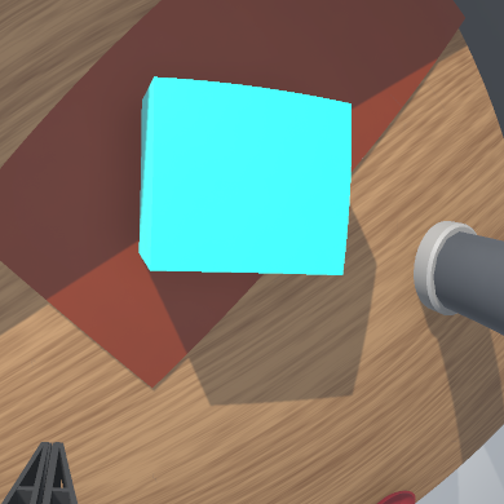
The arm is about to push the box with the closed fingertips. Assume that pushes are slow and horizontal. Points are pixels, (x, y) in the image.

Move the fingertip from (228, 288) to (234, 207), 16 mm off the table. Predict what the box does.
It slides along with almost no turn.
